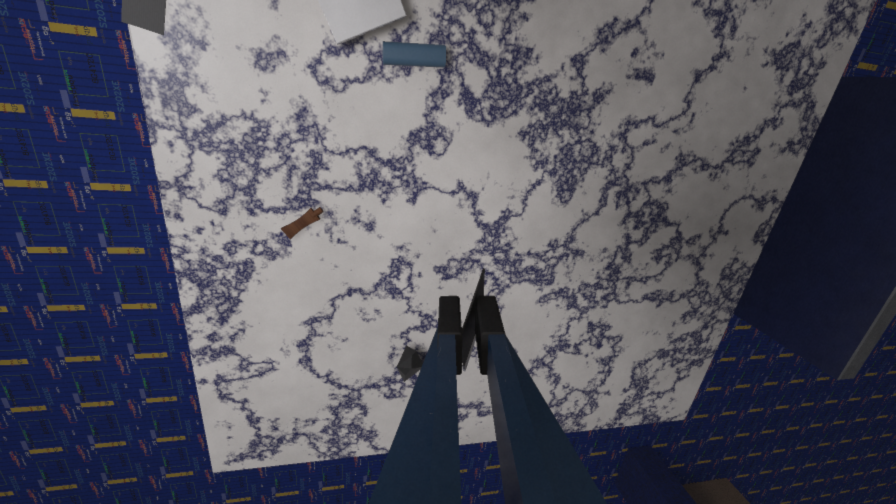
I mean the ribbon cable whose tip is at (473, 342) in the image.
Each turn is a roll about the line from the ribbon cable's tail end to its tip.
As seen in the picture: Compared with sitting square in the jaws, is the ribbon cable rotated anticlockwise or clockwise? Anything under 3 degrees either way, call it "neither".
Clockwise
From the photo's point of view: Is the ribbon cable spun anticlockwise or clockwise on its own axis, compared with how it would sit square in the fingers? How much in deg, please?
Clockwise, 20 degrees
